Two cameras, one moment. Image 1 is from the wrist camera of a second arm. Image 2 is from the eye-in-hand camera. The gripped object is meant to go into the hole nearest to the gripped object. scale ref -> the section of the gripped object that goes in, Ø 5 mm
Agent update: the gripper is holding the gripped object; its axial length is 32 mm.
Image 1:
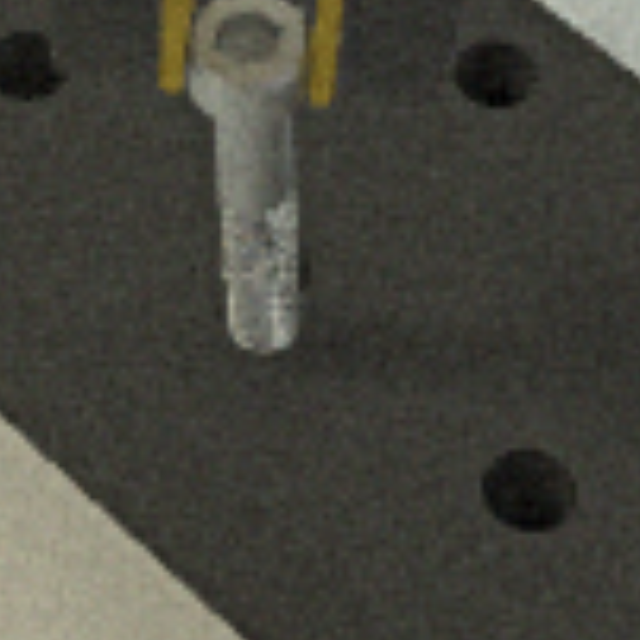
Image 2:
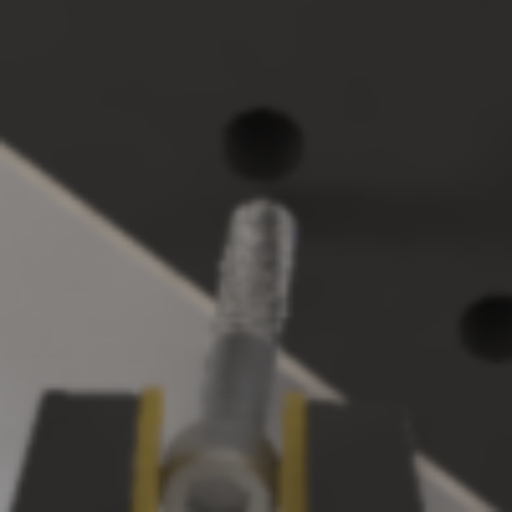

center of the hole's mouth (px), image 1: (266, 267)
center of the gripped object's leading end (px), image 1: (265, 323)
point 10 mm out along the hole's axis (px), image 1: (273, 187)
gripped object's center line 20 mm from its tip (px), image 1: (255, 155)
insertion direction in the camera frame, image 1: [-0.07, 0.61, 0.79]
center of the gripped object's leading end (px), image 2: (263, 227)
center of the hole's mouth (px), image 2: (262, 145)
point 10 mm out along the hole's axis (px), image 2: (261, 217)
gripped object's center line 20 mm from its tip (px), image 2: (236, 386)
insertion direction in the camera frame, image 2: [0.01, -0.42, 0.91]
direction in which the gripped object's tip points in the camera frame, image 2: [0.09, -0.42, 0.90]
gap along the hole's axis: 2 mm
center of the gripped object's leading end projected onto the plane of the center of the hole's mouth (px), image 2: (263, 212)
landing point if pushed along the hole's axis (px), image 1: (263, 339)
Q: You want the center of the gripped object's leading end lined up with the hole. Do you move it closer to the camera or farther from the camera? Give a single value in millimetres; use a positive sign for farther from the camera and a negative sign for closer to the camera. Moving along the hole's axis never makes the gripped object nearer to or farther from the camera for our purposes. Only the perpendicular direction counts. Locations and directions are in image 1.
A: 6
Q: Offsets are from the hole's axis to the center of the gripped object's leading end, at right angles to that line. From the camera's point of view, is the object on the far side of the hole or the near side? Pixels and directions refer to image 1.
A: The near side
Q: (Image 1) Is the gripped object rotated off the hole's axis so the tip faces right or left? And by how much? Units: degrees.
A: 5° right
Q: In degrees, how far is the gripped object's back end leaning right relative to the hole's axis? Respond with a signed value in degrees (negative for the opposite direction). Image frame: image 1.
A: -5
